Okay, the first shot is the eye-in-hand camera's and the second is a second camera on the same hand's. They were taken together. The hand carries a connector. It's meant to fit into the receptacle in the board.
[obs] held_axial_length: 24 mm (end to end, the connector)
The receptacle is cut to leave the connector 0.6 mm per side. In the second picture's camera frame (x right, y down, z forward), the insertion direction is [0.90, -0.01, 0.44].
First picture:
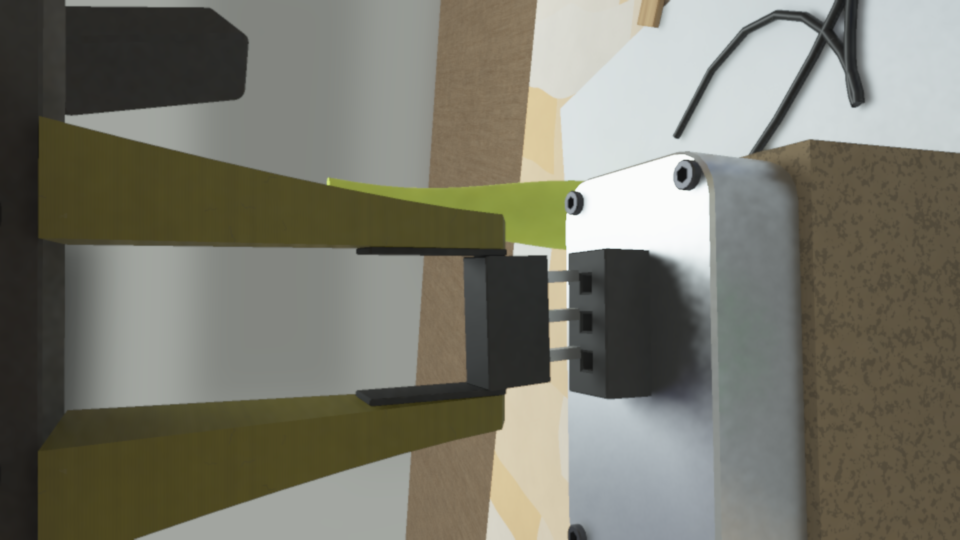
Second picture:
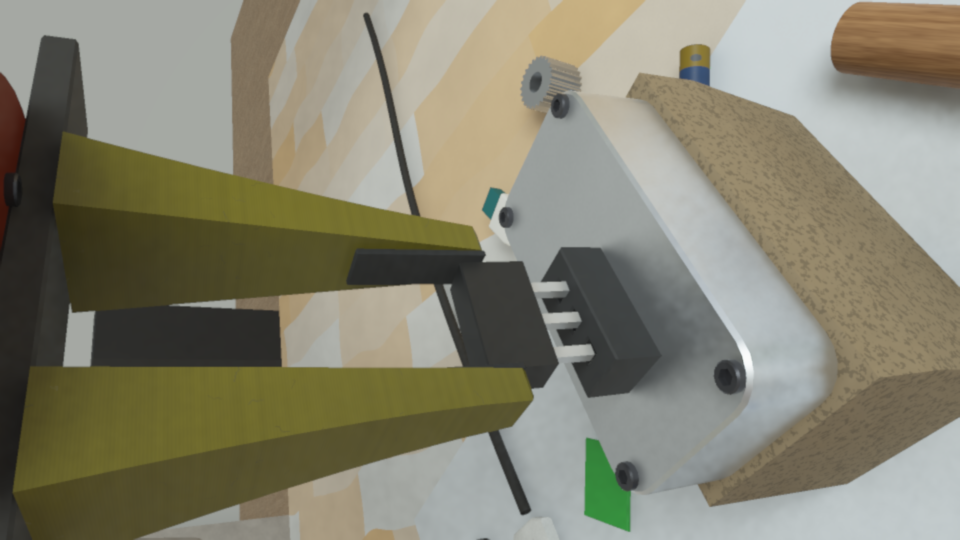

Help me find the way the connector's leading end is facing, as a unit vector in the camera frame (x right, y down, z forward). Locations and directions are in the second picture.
[0.94, -0.02, 0.35]

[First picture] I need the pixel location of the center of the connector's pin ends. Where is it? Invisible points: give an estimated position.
(576, 313)

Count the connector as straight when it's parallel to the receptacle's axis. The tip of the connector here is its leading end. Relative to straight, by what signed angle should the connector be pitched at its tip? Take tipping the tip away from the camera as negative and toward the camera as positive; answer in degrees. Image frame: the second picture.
-6°

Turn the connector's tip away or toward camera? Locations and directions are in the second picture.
away

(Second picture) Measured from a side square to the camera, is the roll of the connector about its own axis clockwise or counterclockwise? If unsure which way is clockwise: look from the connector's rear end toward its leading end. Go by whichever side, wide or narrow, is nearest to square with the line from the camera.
Counterclockwise

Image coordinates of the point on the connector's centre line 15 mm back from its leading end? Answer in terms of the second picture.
(511, 323)

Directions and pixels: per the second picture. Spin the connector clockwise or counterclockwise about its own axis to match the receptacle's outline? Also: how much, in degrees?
3 degrees counterclockwise

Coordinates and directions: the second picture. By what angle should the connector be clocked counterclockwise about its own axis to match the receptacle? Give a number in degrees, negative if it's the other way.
3

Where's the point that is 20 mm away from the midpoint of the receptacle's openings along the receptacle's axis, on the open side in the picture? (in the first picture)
(499, 323)

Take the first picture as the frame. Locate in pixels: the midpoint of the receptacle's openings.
(585, 322)

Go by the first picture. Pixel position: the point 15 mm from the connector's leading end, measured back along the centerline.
(516, 318)

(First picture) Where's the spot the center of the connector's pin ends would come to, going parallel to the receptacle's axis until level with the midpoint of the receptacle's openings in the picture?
(579, 313)

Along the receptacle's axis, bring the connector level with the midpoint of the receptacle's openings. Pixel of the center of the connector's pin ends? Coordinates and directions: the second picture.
(580, 319)

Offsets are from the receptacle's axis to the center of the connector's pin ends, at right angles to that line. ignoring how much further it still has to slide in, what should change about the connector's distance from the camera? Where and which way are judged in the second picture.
make it farther

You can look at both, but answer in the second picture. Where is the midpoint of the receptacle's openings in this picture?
(572, 320)

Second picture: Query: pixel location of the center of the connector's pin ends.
(577, 319)

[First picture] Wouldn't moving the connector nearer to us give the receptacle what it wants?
Yes

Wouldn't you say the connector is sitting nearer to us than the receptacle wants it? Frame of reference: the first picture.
No
